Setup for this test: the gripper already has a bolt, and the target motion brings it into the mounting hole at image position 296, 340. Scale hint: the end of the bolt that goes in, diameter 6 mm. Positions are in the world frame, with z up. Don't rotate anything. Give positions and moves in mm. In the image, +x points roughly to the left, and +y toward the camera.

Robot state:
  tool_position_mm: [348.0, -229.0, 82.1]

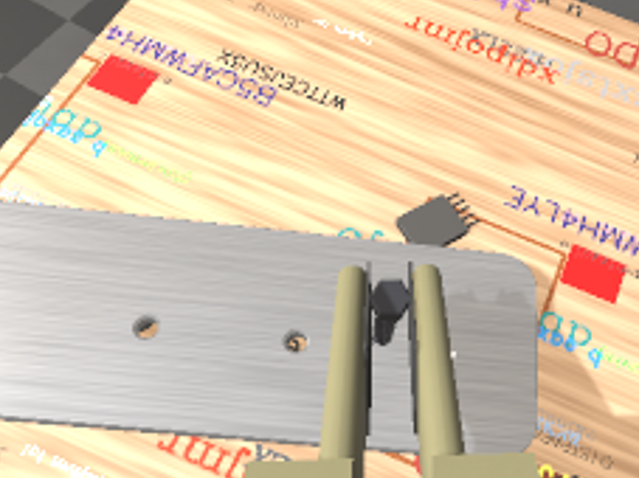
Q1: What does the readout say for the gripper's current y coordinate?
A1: -229.0
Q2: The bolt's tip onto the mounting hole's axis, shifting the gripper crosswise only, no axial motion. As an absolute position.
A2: [374.6, -235.7, 82.1]
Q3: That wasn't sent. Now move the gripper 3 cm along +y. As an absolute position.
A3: [348.0, -199.0, 82.1]
